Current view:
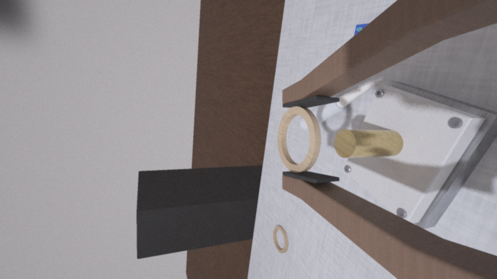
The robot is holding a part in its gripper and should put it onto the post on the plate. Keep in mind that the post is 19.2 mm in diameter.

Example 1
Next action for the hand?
It's lined up and straight, so slide it straight on.

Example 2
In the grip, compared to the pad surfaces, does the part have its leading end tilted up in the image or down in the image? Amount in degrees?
Can't tell exactly from this view: probably between 24° up and 11° down. A closer look or another angle would help.

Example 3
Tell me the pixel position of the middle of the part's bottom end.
[299, 139]

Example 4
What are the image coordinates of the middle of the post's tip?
[344, 143]

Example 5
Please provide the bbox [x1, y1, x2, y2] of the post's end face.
[334, 129, 355, 157]

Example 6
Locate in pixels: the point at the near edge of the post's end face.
[355, 143]

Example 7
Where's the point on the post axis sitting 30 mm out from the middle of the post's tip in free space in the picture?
[307, 144]

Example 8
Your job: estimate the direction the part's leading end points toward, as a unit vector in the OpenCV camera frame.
[0.92, 0.00, 0.39]

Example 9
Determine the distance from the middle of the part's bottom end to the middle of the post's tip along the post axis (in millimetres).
35

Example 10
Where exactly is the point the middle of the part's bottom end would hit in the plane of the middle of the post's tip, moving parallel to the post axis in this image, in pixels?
[343, 139]

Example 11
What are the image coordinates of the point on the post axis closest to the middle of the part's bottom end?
[300, 144]

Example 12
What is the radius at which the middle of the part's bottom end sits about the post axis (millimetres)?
3
